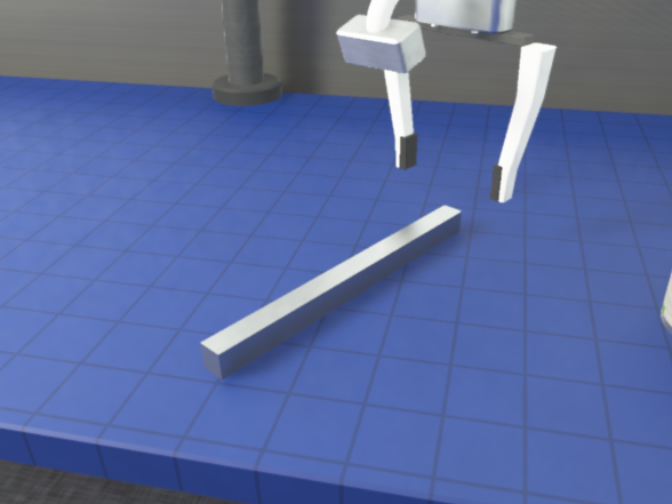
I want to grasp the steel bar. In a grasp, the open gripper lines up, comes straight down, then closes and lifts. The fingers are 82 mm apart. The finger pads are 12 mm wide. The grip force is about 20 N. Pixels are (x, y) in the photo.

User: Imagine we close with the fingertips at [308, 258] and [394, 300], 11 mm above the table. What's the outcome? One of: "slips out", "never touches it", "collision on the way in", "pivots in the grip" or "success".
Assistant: success
